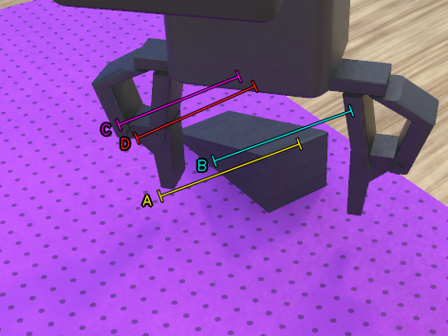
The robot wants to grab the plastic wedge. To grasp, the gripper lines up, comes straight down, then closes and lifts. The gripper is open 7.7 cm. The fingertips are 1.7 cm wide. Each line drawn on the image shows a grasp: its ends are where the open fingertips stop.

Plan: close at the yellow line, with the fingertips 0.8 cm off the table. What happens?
It's held firmly, and lifts cleanly.
